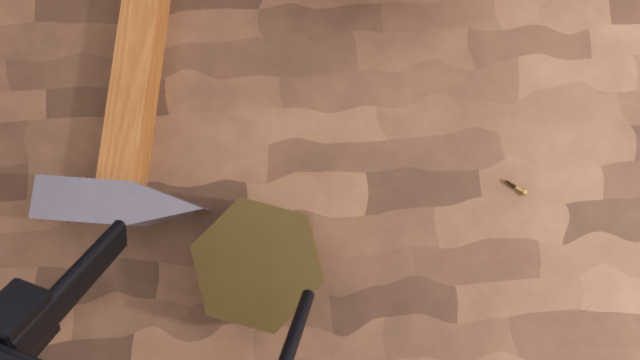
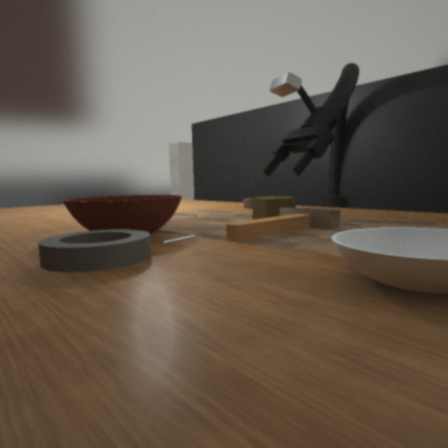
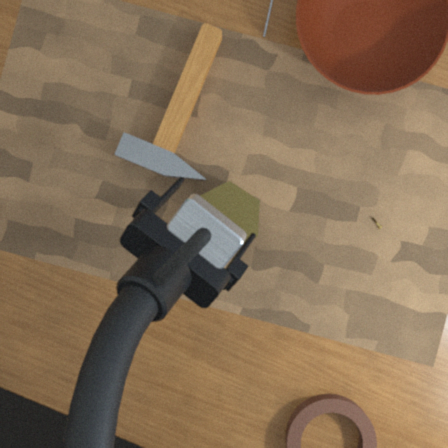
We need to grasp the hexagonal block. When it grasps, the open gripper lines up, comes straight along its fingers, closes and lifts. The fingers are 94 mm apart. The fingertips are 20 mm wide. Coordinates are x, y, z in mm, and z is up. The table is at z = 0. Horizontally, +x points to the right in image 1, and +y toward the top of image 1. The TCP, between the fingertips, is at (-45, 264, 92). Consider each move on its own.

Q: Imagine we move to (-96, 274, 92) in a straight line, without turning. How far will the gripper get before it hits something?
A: All the way

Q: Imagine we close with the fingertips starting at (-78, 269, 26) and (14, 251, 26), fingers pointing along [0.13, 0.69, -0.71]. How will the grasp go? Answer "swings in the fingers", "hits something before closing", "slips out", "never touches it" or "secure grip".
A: secure grip

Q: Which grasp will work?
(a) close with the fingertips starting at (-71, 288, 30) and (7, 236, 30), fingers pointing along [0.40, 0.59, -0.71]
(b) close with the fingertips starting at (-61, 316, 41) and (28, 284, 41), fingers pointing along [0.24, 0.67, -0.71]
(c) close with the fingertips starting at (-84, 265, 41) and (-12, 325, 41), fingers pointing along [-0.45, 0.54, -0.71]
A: (a)

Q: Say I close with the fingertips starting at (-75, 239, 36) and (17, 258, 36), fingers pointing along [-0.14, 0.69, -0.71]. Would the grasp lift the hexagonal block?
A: Yes.

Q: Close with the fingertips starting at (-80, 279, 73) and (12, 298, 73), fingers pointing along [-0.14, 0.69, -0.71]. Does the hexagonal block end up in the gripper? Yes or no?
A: No

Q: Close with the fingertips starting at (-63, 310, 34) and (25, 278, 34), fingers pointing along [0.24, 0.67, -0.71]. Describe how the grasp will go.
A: It slips out of the fingers as they lift.
